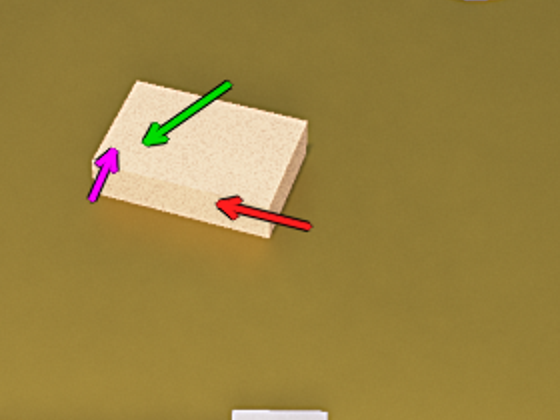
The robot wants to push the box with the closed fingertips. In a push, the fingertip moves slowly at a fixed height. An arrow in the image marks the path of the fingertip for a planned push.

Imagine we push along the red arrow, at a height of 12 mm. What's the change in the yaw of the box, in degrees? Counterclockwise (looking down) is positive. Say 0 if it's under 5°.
-24
